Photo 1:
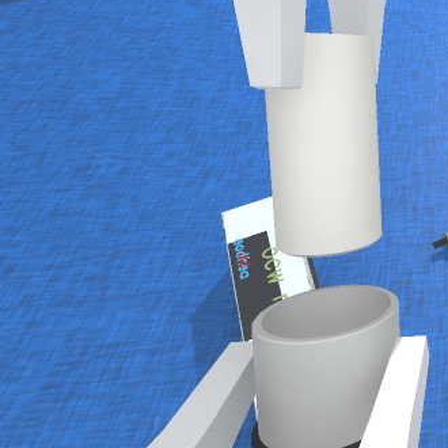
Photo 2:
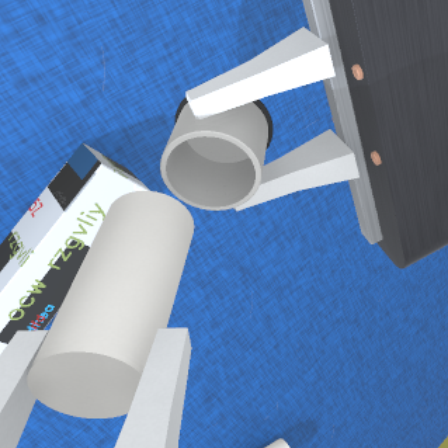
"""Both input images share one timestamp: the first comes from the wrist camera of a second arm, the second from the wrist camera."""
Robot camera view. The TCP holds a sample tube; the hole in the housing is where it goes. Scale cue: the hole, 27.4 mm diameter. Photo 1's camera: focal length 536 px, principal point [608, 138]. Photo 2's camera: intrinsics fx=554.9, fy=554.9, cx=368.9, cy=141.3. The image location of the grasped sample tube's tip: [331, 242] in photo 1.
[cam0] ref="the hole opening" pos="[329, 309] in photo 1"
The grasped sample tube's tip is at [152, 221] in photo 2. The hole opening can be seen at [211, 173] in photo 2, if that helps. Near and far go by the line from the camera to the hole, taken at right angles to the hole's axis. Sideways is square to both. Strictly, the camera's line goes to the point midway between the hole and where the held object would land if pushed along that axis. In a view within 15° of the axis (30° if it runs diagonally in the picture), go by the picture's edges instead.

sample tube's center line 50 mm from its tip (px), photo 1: [320, 54]
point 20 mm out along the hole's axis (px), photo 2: [198, 215]
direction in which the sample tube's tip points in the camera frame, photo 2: [-0.07, -0.56, 0.83]
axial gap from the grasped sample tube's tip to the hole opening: 10 mm
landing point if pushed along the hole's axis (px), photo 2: [160, 199]
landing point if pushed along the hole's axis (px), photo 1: [332, 279]
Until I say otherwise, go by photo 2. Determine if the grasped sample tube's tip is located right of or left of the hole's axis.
left
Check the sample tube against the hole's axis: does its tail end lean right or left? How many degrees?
0 degrees
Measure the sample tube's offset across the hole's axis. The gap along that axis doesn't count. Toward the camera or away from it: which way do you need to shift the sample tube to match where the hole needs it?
Toward
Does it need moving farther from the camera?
No.
